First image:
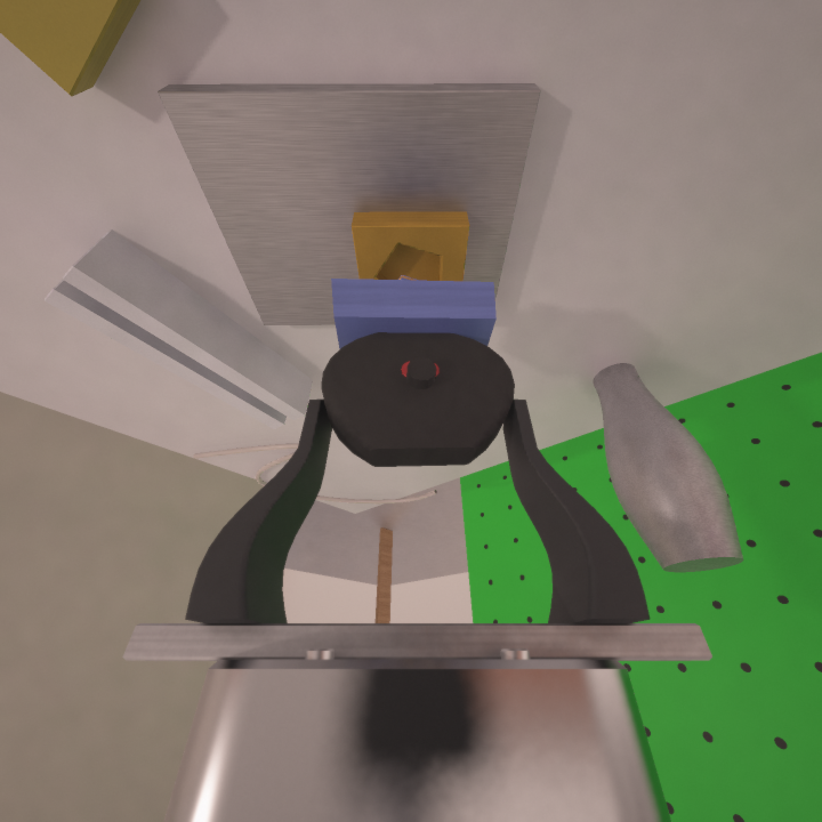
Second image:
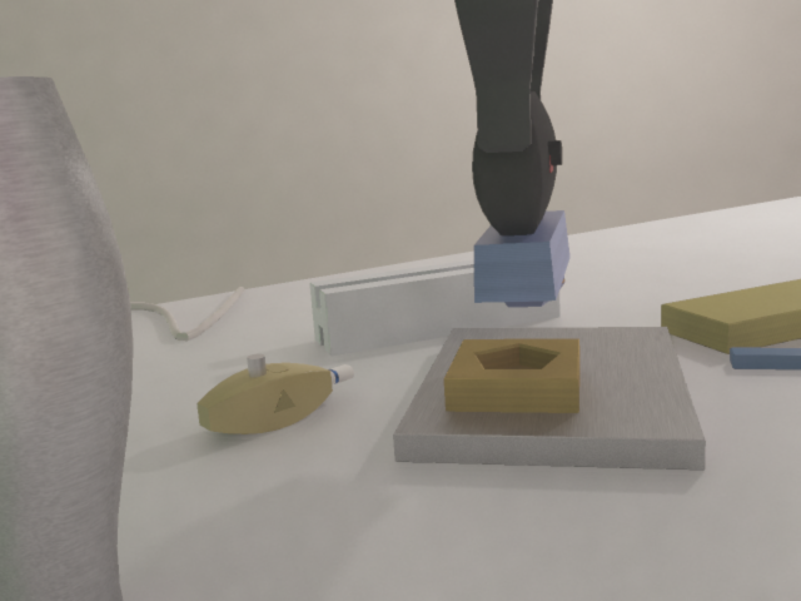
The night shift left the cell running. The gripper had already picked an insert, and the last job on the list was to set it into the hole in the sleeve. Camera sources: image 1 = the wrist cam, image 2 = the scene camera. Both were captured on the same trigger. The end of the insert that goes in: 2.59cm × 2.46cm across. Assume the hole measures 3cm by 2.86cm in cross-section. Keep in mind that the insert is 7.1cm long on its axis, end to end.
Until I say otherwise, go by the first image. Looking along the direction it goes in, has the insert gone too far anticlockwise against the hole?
No
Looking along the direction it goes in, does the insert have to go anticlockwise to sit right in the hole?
Yes
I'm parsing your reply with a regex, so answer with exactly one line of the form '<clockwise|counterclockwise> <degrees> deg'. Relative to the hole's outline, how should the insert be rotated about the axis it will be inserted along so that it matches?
counterclockwise 3 deg
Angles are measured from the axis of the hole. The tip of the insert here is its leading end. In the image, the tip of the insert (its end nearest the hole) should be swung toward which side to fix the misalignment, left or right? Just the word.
right
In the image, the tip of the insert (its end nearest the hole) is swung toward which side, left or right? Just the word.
left
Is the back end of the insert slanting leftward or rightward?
It slants rightward.
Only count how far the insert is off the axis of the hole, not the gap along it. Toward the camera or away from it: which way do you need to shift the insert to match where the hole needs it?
Away
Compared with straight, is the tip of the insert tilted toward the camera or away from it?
The tip is tilted 2° toward the camera.
